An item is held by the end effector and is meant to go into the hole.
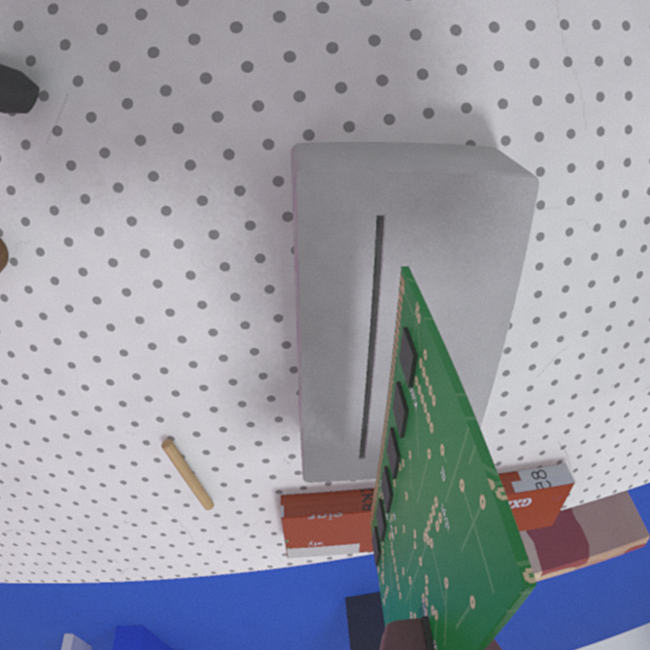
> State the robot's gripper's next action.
It's lined up and straight, so push it straight in.
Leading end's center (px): (386, 422)
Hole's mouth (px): (371, 359)
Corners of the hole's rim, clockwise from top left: (376, 222), (384, 222), (364, 455), (359, 455)
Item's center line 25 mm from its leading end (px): (404, 501)
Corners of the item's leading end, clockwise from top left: (399, 275), (407, 275), (375, 516), (370, 516)
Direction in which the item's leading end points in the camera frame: [-0.03, -0.62, 0.78]
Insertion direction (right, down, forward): [-0.03, -0.62, 0.78]
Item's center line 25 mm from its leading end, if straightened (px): (404, 501)
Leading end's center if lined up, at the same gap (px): (386, 423)
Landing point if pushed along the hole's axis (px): (371, 359)
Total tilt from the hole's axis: 0°
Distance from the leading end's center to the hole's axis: 0.1 mm
